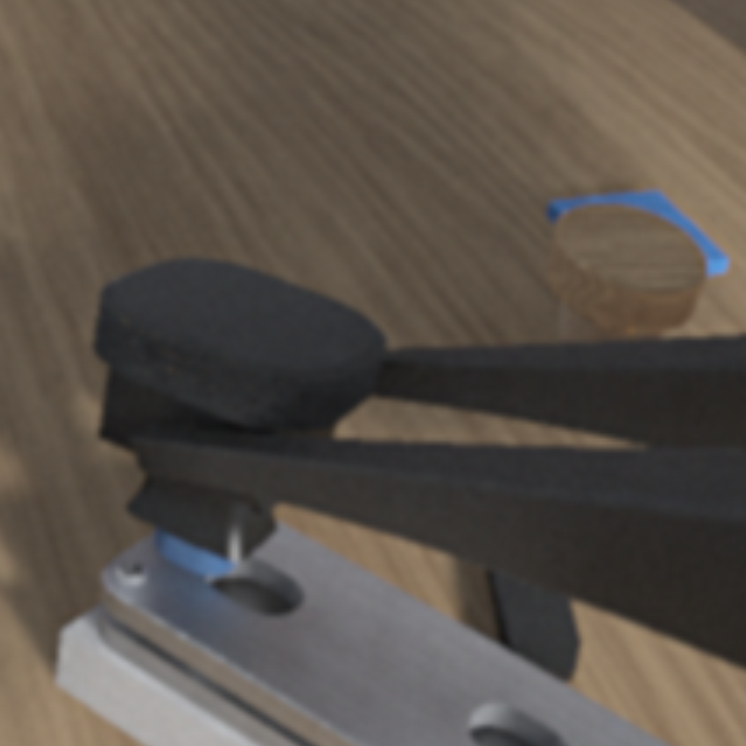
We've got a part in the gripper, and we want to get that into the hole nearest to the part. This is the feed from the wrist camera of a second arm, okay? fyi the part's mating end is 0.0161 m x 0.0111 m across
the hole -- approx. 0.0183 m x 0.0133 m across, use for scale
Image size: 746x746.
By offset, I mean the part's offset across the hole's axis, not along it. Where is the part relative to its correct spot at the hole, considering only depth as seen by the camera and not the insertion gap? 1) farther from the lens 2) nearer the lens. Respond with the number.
1
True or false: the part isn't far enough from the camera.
False
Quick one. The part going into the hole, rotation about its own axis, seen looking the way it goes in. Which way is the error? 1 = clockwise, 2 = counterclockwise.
2
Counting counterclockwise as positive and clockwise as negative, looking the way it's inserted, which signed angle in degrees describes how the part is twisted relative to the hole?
7°
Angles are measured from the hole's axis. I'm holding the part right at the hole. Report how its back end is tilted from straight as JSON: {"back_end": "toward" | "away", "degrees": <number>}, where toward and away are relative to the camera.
{"back_end": "away", "degrees": 2}
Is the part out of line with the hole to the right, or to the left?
left
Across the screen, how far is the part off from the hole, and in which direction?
11.4 mm to the left
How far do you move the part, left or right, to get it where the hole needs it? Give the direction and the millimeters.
11.4 mm right
